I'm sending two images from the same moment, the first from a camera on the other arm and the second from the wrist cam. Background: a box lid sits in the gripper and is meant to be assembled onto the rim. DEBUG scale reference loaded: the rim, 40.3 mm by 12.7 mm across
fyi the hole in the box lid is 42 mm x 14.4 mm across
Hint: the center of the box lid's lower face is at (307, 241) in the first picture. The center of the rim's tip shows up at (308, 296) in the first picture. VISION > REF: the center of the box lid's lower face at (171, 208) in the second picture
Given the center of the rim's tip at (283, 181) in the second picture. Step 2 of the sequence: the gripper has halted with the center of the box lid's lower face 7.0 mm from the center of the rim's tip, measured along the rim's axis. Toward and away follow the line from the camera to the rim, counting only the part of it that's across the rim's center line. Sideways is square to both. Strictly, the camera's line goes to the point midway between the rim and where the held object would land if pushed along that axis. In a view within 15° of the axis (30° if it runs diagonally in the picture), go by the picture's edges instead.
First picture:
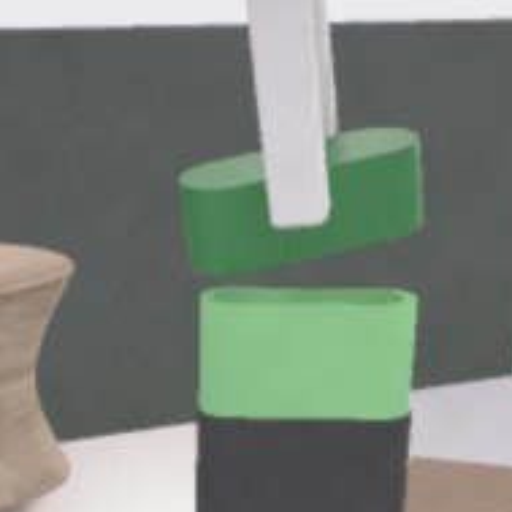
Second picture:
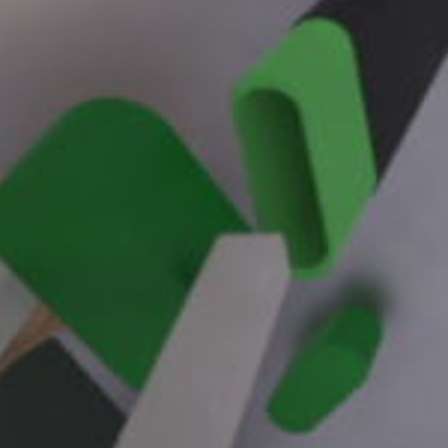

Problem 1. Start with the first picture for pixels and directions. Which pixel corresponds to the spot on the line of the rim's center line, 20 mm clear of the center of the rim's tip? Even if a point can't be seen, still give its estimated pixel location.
(313, 186)
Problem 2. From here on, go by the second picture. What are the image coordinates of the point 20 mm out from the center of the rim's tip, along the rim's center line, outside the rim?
(218, 269)
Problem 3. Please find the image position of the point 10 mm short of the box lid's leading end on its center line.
(140, 260)
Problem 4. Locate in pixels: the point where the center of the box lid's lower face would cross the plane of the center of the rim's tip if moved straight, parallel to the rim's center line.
(196, 181)
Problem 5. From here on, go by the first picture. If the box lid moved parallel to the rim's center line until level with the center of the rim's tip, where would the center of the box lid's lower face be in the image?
(306, 277)
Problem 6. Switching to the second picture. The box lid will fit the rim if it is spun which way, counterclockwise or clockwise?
clockwise
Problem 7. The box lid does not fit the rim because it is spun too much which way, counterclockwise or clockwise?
counterclockwise
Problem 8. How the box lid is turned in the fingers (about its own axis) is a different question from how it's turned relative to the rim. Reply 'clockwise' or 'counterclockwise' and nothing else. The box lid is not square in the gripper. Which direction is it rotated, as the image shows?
counterclockwise
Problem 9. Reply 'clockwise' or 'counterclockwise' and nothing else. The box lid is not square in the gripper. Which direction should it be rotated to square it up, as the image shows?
clockwise
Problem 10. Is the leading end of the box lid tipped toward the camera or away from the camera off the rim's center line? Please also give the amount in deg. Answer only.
toward, 1.0°
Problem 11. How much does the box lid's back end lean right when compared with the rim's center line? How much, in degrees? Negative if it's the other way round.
10.7
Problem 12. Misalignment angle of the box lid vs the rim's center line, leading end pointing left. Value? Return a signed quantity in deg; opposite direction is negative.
10.7
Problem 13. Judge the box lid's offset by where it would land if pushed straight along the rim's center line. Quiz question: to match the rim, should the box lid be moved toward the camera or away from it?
Toward it
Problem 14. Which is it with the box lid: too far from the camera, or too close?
Too far from the camera, 10.6 mm.
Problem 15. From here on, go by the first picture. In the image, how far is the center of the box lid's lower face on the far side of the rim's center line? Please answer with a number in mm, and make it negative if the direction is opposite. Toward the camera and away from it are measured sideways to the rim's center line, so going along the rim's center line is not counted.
15.5
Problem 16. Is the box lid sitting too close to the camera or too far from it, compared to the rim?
Too far
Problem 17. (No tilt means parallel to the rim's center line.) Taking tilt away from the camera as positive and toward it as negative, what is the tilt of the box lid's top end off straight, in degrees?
-7.4°
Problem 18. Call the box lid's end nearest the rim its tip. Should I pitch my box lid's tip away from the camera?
No.
